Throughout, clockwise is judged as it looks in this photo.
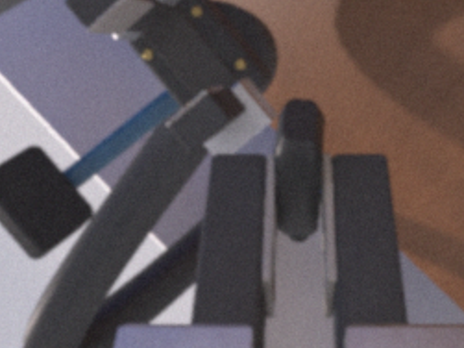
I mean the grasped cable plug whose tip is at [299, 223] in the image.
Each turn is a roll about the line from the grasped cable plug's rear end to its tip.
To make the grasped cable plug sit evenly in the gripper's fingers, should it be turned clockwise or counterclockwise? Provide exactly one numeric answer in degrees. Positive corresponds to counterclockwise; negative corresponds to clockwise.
+5
